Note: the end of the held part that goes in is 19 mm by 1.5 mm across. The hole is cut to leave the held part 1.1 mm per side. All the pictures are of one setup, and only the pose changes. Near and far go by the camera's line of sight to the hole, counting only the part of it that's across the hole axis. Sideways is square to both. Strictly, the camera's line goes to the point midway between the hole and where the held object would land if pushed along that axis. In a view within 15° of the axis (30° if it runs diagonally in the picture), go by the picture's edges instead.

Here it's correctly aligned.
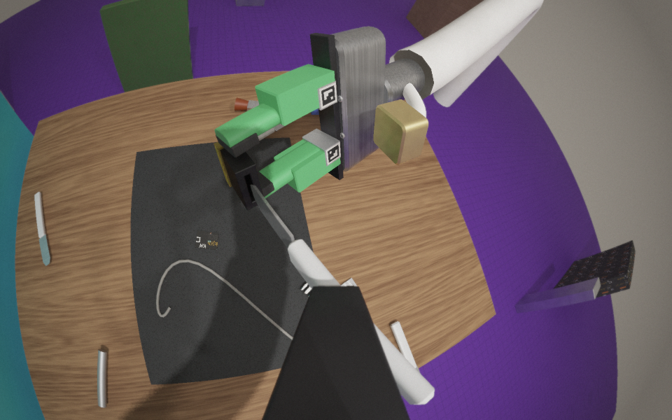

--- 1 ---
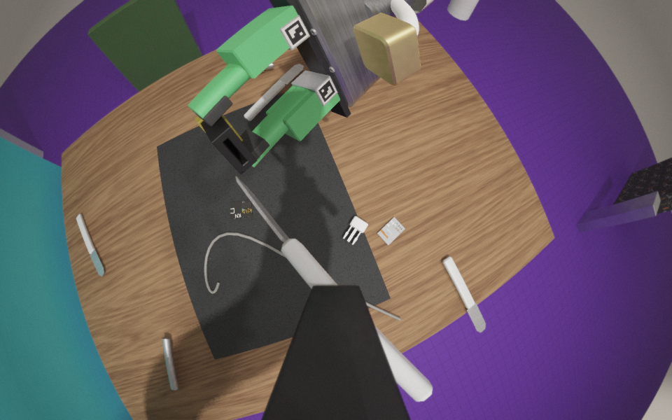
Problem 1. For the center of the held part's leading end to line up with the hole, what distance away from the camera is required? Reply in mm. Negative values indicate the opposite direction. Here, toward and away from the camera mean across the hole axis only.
-8.9
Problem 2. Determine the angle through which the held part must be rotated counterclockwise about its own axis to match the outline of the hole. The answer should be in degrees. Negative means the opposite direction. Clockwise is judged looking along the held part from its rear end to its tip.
0
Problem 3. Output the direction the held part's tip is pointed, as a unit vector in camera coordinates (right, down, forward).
[-0.64, -0.65, 0.41]

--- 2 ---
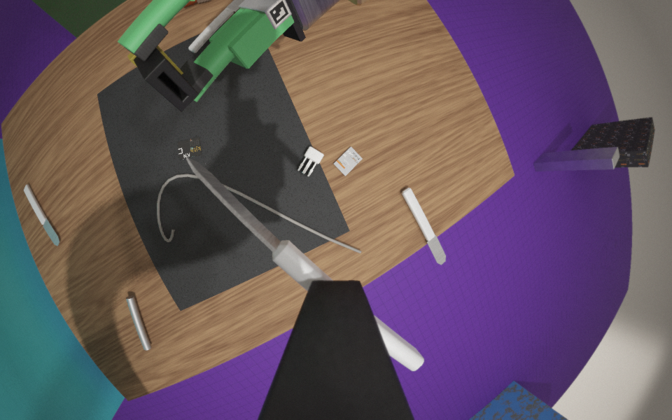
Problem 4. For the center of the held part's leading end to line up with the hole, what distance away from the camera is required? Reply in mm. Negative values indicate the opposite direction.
-8.9
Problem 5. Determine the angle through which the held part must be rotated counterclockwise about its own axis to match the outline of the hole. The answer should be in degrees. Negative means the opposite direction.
0
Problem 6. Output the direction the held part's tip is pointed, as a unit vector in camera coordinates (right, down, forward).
[-0.71, -0.69, -0.13]

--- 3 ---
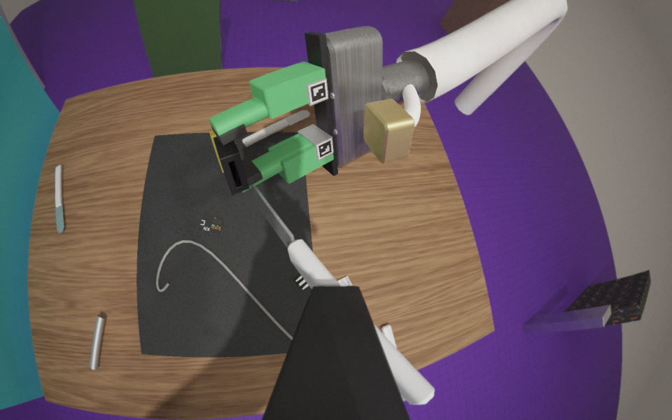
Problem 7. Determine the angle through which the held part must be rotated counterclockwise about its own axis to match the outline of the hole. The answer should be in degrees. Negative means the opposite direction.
0
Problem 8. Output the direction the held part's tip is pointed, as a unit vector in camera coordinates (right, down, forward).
[-0.60, -0.59, 0.54]

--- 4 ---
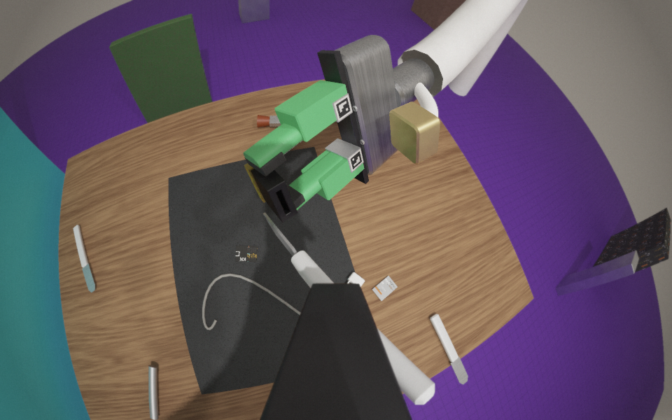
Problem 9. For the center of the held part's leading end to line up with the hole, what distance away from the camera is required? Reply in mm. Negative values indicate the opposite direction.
-0.2
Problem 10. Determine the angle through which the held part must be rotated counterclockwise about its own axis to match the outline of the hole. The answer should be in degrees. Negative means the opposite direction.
-1
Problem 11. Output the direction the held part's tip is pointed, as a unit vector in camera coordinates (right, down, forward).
[-0.55, -0.40, 0.73]

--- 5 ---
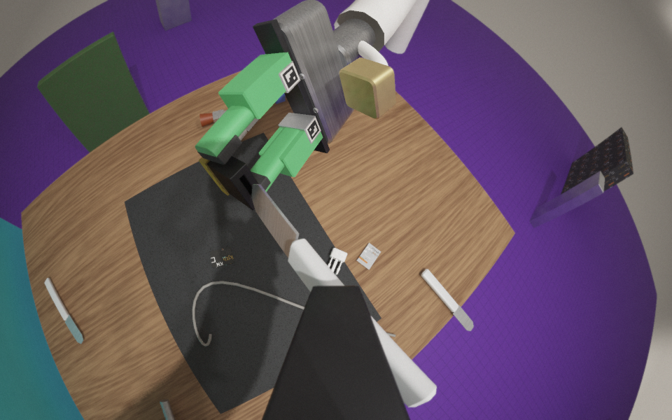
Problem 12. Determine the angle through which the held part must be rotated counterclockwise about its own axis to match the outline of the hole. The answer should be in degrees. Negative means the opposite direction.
31
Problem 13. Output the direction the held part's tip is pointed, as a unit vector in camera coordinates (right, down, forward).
[-0.60, -0.59, 0.54]
